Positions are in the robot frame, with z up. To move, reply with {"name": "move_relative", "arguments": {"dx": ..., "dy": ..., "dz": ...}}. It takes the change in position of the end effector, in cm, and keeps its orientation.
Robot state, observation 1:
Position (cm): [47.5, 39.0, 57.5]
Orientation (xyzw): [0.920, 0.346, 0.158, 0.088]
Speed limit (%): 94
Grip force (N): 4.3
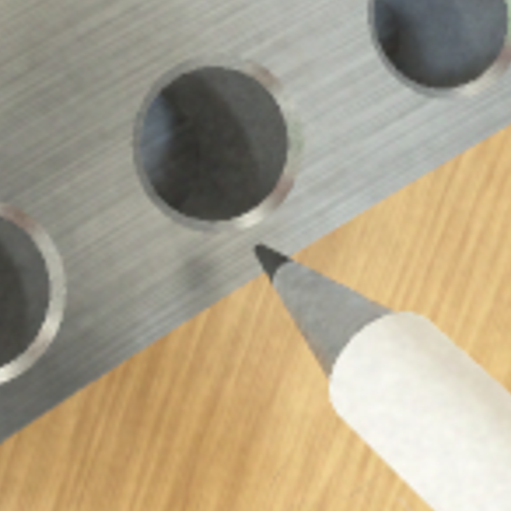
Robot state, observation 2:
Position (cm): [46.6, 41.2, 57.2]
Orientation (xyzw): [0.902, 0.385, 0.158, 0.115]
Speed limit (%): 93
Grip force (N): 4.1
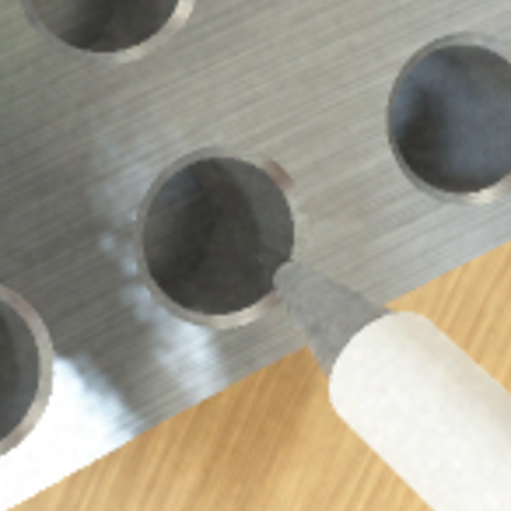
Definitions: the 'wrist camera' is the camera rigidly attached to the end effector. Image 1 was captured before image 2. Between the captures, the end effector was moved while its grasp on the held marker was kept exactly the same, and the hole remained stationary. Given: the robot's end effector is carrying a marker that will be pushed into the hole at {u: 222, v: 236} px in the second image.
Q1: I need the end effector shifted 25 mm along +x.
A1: {"name": "move_relative", "arguments": {"dx": 2.5, "dy": 0.0, "dz": 0.0}}
